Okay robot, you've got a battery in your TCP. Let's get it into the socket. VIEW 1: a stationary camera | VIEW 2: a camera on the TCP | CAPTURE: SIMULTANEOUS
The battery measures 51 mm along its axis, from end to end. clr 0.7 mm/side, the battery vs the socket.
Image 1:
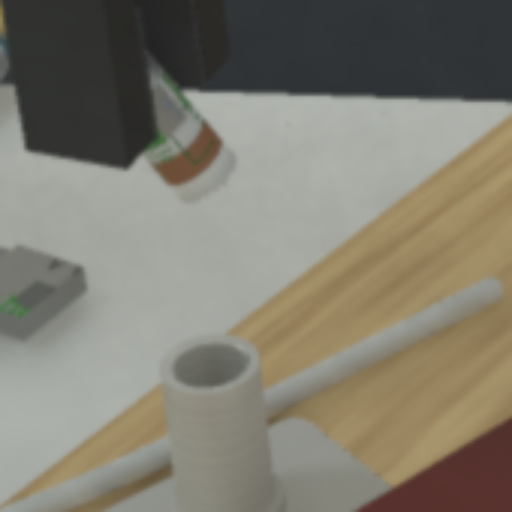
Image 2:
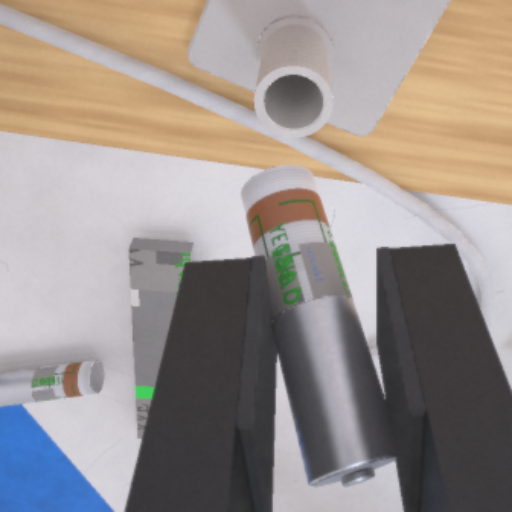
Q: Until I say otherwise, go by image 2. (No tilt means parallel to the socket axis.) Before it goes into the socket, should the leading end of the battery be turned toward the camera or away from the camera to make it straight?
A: away
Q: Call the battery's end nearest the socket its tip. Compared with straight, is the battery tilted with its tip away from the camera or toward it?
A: It's tilted with its tip toward the camera.
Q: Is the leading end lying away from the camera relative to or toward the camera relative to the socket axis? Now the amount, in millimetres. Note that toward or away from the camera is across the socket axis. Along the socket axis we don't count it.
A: toward, 4 mm
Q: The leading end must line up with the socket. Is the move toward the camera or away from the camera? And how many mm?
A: away, 4 mm
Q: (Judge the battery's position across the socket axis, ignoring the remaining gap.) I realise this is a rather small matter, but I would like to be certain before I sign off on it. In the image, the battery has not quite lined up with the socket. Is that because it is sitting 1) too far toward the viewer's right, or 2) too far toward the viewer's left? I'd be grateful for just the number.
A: 2
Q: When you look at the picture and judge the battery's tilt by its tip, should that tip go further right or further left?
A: The tip should go further right.
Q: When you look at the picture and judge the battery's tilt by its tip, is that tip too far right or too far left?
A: The tip is too far left.
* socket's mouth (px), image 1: (209, 363)
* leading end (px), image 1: (209, 179)
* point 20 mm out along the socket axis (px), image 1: (199, 285)
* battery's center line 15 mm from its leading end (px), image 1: (165, 128)
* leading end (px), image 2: (277, 185)
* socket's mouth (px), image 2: (293, 103)
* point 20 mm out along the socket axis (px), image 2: (292, 139)
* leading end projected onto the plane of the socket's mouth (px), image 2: (283, 90)
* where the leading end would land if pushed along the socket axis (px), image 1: (231, 360)
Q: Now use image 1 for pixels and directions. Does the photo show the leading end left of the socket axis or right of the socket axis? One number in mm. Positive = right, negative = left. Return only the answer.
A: 5
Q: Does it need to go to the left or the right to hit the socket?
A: left
